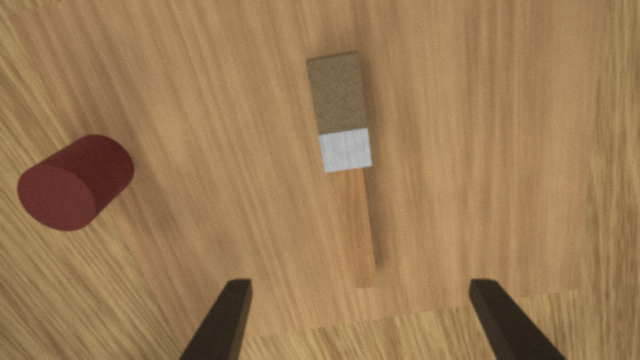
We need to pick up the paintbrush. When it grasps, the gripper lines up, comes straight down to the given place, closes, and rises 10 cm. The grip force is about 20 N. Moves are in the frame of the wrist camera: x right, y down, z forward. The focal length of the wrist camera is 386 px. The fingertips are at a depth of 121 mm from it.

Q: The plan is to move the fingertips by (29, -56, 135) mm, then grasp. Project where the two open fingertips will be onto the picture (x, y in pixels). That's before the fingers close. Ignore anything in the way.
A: (330, 146) and (433, 145)

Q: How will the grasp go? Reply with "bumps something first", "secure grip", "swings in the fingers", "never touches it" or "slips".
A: bumps something first

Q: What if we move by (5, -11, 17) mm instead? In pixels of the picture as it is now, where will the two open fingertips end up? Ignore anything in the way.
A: (274, 243) and (464, 242)

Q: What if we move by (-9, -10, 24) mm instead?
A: (238, 241) and (419, 241)
